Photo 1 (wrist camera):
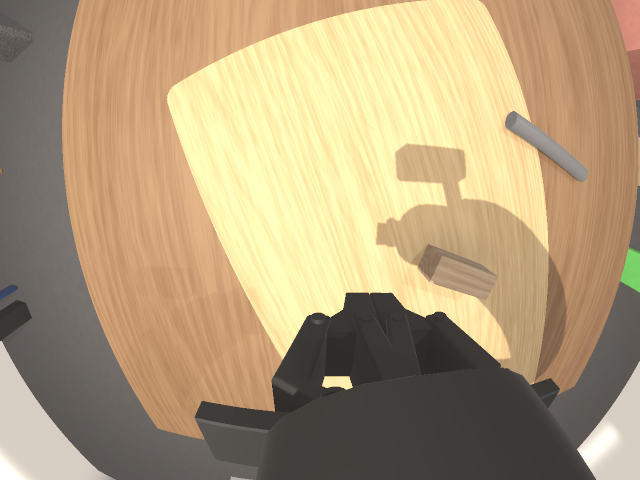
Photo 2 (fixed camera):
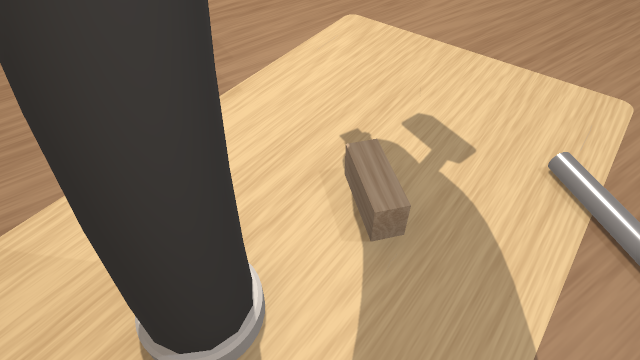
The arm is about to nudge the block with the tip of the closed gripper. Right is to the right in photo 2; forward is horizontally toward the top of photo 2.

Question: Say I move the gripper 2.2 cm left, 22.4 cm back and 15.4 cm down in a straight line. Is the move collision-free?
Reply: Yes
